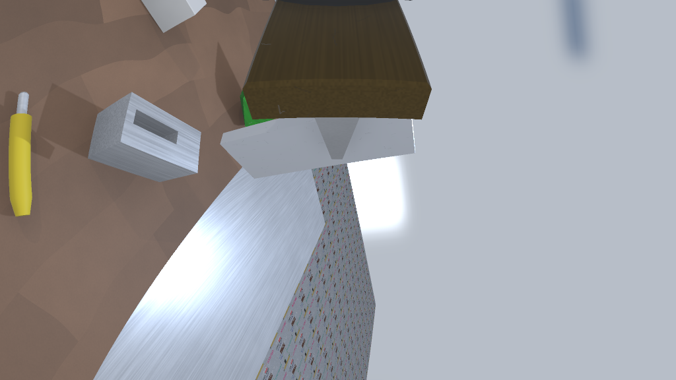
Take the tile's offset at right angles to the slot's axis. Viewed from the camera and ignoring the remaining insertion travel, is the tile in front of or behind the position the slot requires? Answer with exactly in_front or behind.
behind
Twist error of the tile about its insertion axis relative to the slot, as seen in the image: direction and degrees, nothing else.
clockwise 15.7°
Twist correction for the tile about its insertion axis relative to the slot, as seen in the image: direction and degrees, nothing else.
counterclockwise 15.7°
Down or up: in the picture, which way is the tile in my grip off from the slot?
down
